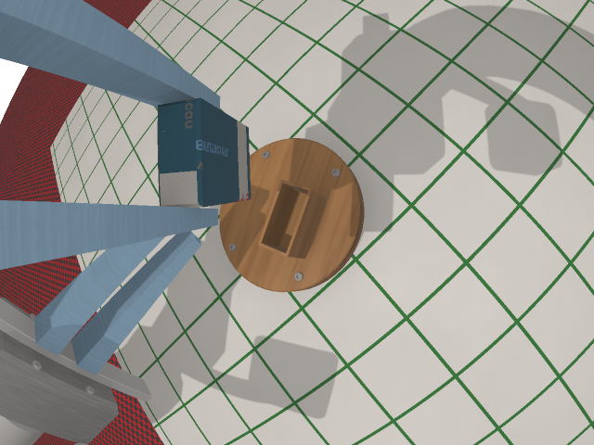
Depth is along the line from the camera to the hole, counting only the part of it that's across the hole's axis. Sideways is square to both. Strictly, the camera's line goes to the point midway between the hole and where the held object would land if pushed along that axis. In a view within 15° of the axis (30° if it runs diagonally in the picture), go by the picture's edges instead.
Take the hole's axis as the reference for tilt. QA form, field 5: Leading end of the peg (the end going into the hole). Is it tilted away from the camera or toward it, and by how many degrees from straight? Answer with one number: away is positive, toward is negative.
22°

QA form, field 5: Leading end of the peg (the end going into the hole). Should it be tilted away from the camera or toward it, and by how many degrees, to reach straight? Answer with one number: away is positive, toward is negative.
-22°

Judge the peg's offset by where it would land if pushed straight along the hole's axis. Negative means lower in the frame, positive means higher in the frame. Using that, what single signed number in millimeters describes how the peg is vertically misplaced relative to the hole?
+14.0 mm

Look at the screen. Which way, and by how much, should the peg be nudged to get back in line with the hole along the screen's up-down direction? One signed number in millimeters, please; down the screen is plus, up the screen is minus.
+14.0 mm

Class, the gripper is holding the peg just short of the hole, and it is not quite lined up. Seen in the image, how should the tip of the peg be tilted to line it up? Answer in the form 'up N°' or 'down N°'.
down 6°

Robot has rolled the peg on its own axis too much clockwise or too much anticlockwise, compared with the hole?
anticlockwise

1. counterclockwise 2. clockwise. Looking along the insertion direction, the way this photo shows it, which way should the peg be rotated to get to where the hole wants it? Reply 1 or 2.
2

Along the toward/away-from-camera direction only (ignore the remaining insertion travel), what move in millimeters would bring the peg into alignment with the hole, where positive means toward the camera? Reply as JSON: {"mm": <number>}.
{"mm": 19.2}
